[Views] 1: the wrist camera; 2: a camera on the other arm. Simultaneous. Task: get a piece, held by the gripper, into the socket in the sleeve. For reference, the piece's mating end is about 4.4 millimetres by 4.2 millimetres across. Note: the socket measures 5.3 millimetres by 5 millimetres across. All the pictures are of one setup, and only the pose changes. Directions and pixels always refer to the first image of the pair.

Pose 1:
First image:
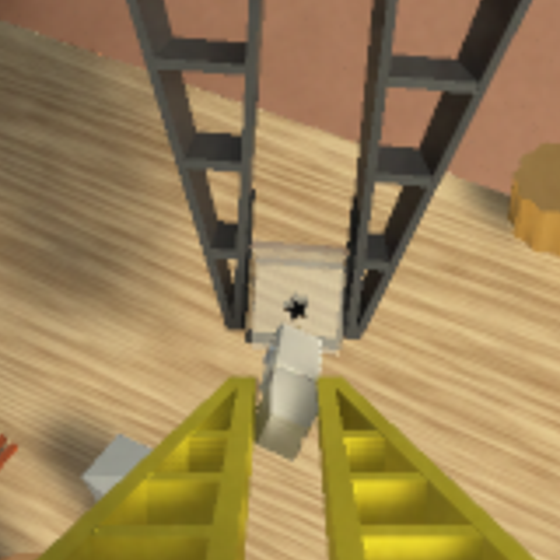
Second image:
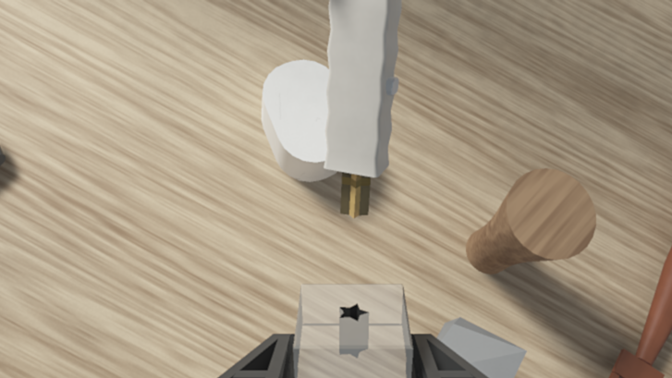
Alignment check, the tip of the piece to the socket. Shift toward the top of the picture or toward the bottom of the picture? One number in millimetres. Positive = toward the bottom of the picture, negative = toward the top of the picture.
-1.1

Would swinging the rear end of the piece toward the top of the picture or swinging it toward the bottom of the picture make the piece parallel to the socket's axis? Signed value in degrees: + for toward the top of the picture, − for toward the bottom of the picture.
1

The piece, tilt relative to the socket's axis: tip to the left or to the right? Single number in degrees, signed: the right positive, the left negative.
3
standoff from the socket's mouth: 18.2 mm

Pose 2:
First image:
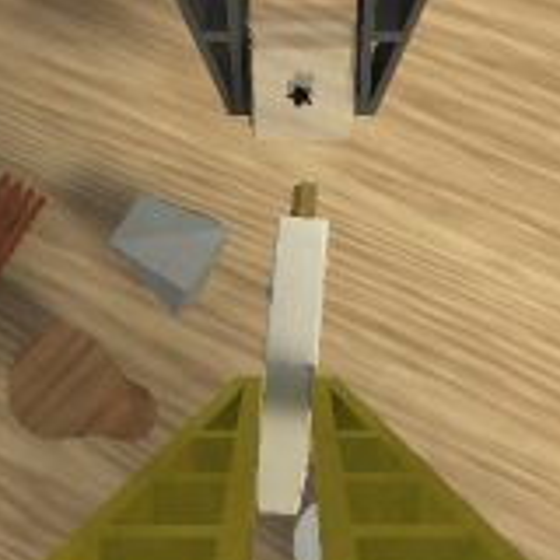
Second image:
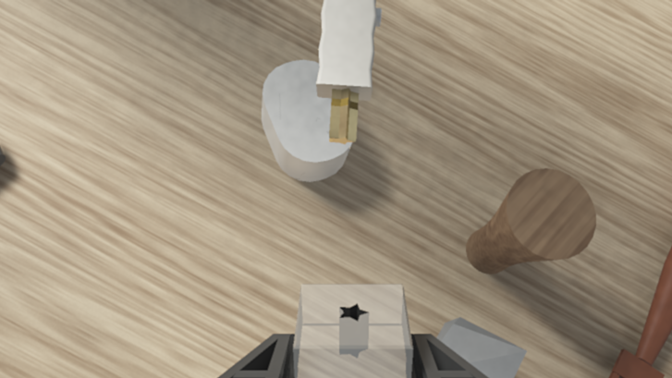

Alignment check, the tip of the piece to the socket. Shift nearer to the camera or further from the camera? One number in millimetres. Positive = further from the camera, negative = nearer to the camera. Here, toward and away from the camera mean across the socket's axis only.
-4.9

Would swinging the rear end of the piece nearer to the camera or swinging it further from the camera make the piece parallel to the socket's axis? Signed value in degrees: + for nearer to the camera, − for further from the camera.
34

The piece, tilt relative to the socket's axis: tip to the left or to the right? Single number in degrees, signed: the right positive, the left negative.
2
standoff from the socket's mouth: 28.6 mm
